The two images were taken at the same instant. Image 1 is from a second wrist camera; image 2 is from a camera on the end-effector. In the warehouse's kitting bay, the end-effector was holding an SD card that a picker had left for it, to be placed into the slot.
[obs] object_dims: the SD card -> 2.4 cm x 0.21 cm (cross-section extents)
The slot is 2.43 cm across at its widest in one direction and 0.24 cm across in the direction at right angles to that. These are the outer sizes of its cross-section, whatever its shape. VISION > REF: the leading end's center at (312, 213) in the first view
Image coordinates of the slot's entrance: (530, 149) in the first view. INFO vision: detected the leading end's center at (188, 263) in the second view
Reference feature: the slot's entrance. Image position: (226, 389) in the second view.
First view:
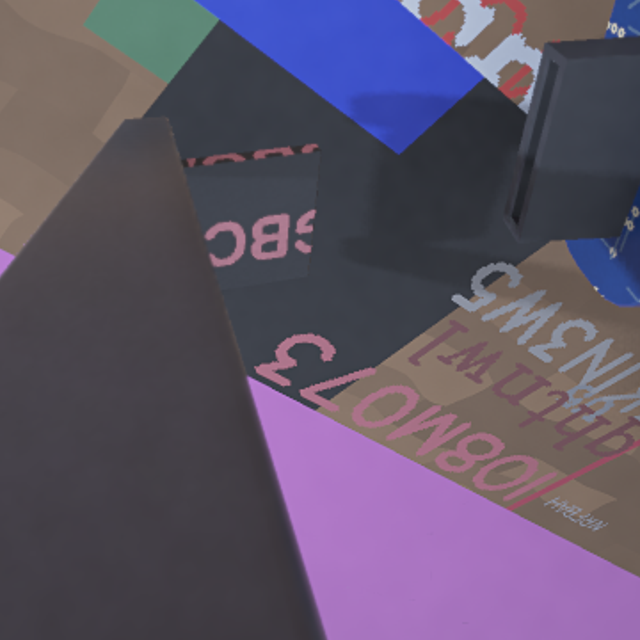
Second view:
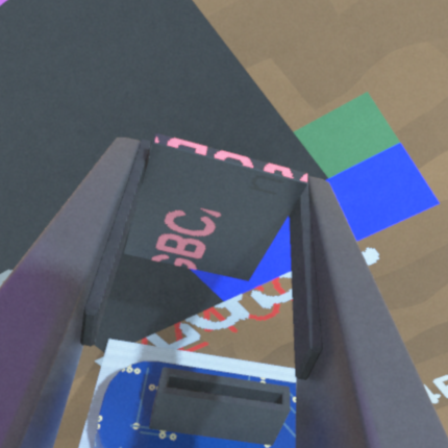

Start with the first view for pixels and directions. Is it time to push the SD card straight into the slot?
Not yet. Tilt the SD card's back end 4° toward the top of the picture and 12° further from the camera, pivoting on its leading end. Move the SD card 7.3 mm toward the top of the picture and 13.5 mm nearer to the camera. Then push it straight in.
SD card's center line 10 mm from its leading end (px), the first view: (250, 222)
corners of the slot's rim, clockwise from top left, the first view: (548, 59), (557, 67), (516, 227), (509, 217)
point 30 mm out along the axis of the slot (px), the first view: (302, 163)
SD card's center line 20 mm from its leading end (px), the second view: (214, 203)
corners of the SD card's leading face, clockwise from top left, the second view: (126, 244), (249, 272), (248, 282), (123, 254)
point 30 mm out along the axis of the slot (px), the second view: (261, 295)
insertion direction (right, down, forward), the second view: [-0.25, 0.80, 0.54]
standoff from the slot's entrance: 27.5 mm
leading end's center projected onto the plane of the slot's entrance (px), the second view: (165, 350)
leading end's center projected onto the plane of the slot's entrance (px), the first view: (492, 203)
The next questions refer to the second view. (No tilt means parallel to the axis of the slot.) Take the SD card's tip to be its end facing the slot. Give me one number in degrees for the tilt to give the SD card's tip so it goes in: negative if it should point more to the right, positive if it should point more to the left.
-6°
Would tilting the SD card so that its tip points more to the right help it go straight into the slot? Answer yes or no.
yes
